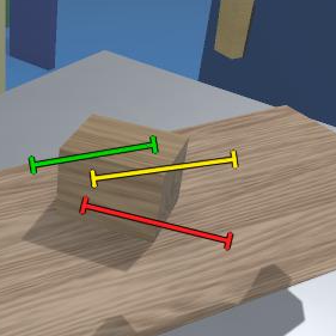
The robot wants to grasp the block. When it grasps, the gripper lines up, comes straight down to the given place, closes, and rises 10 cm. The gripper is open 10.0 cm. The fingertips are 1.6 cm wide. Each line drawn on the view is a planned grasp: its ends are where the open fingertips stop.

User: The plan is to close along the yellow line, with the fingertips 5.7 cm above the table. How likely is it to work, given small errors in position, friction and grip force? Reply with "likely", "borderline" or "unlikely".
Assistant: unlikely
